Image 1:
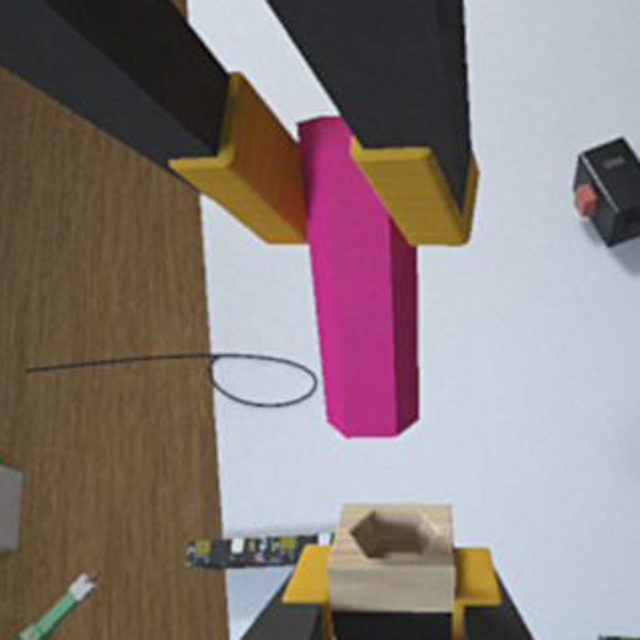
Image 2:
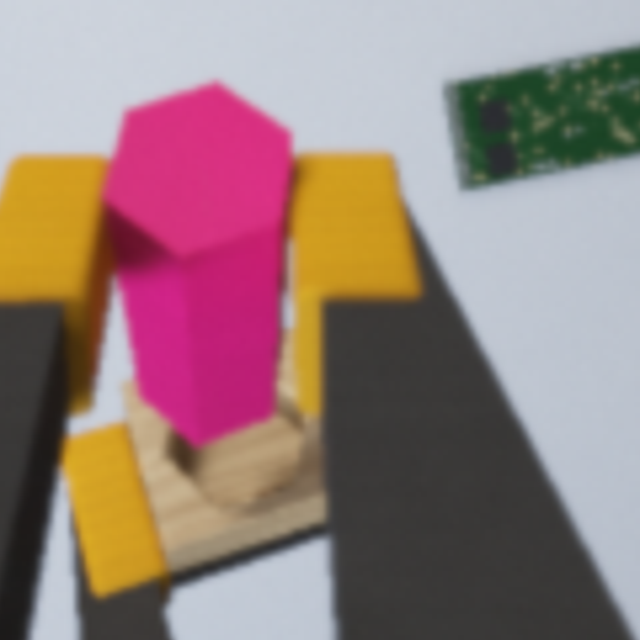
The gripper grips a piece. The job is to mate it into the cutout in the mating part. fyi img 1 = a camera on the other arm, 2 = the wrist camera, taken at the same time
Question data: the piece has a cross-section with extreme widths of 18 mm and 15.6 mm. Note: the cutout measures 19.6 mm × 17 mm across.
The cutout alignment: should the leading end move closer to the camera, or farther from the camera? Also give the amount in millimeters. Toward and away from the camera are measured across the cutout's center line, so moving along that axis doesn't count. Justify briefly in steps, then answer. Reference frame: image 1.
Image 1: leading end at (373, 421), cutout at (394, 531)
Image 2: leading end at (211, 370), cutout at (236, 431)
Let g be the gap along the axis, d the offset away from image 1's camera, and s the offset to the right in image 1
s ≈ -3.6 mm
In image 1 it looks 21.2 mm out along the axis: 0.8 g + 0.6 d + 0.01 s = 21.2
In image 2 it looks 6.6 mm out along the axis: 0.31 g + 0.86 d + 0.42 s = 6.6
Solving: g = 26.7 mm, d = -0.2 mm
=> 0.2 mm farther
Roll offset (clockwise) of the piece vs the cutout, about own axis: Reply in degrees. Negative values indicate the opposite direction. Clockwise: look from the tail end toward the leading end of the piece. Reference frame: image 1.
-3
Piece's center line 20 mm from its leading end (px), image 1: (367, 315)
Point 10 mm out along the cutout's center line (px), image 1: (393, 493)
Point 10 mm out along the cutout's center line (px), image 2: (237, 405)
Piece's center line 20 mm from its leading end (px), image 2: (207, 298)
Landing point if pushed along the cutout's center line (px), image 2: (211, 443)
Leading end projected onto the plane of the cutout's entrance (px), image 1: (377, 533)
